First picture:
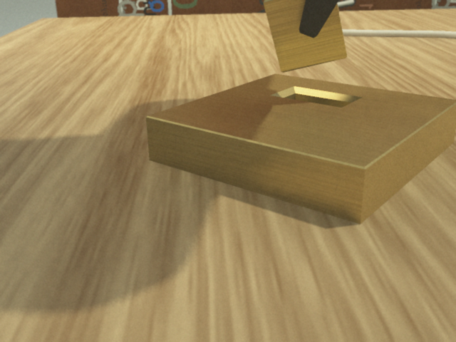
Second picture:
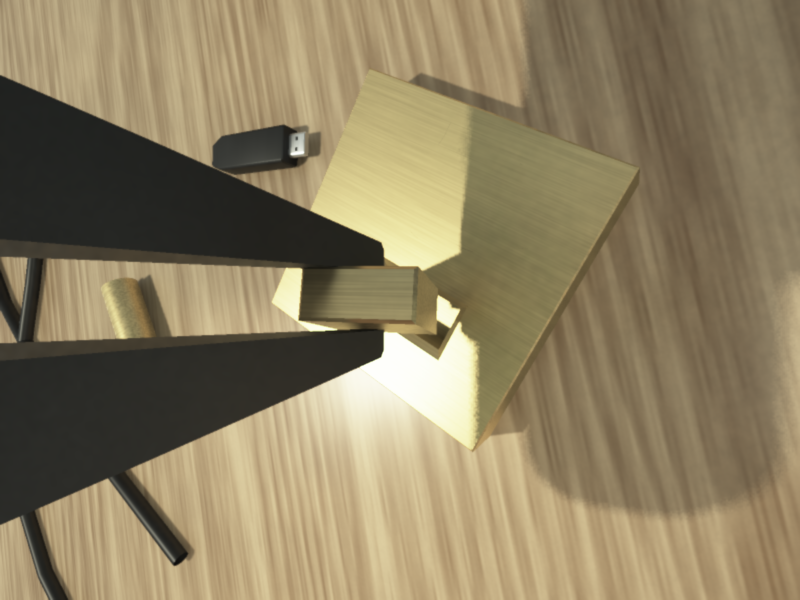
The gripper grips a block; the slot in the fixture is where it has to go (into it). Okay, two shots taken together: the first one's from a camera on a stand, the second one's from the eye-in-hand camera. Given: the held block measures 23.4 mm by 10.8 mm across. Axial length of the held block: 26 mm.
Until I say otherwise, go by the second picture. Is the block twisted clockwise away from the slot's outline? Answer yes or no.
No
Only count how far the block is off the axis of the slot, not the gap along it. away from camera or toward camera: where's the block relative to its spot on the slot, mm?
toward camera, 1.2 mm
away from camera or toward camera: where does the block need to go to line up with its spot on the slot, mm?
away from camera, 1.2 mm
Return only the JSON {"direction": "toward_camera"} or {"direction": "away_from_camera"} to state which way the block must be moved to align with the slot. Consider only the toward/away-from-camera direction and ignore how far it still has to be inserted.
{"direction": "away_from_camera"}
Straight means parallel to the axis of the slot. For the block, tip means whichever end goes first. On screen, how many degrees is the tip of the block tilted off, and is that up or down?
8°, down
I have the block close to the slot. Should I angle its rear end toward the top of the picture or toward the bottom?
Bottom
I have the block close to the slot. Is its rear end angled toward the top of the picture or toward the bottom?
Top
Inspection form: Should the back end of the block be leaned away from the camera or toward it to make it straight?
The back end should be leaned 15° away from the camera.
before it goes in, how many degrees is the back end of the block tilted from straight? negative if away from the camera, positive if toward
+15°
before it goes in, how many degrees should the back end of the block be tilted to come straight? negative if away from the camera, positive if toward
-15°
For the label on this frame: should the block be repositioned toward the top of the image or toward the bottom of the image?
Top
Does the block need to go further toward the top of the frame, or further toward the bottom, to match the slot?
Further toward the top
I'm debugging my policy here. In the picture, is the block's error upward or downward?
Downward
